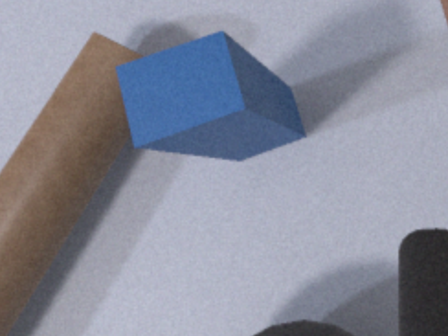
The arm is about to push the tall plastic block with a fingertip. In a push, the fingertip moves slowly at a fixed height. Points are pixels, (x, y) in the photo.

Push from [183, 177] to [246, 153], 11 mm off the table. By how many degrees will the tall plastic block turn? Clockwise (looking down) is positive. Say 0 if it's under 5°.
-34
